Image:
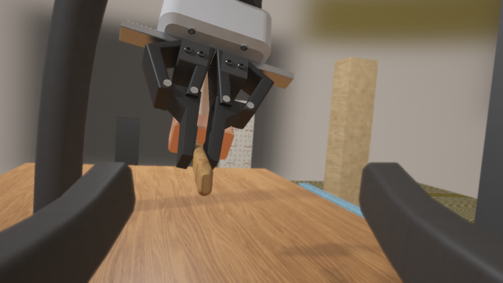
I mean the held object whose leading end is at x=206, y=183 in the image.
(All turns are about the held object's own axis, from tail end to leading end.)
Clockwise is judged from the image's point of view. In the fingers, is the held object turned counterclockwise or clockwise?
counterclockwise
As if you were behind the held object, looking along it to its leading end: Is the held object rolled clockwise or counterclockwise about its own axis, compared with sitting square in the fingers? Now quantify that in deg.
clockwise, 10°
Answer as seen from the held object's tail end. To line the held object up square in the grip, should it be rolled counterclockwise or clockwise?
counterclockwise
